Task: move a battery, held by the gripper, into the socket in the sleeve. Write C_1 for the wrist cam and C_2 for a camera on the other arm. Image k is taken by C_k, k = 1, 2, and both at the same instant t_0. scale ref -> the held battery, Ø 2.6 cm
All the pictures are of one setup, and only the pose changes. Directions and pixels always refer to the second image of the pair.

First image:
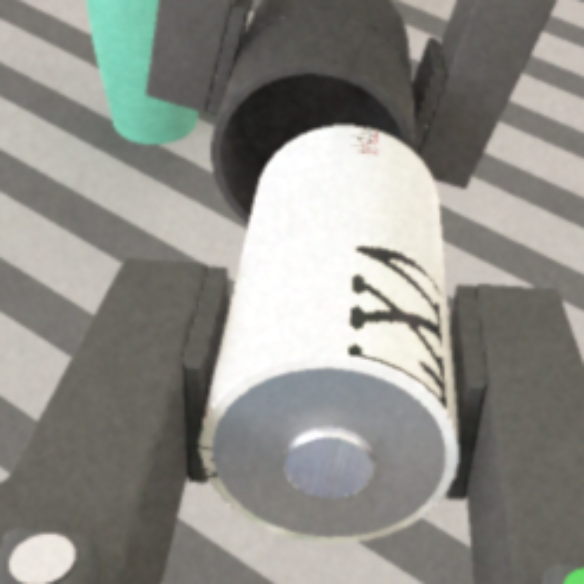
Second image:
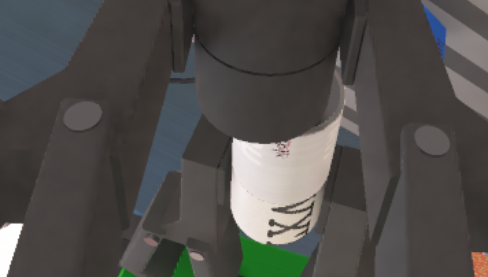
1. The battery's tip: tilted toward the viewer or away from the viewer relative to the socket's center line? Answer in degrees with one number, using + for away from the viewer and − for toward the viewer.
0
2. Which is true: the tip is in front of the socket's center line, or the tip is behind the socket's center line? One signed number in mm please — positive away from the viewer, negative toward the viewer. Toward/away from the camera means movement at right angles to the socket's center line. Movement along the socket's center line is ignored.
3.8
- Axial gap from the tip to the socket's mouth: 4.1 mm

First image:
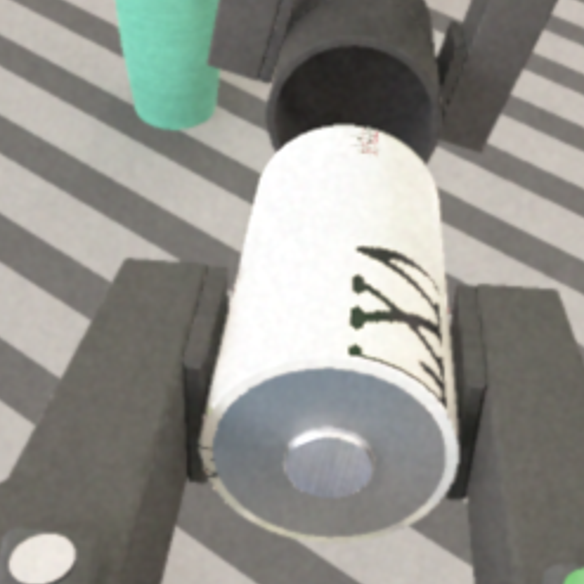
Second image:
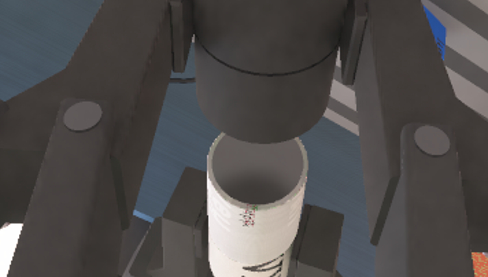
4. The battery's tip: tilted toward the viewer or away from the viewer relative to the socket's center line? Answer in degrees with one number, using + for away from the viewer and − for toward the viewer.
0
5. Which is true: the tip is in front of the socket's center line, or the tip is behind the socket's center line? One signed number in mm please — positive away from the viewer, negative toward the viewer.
0.0
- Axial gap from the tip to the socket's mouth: 29.0 mm
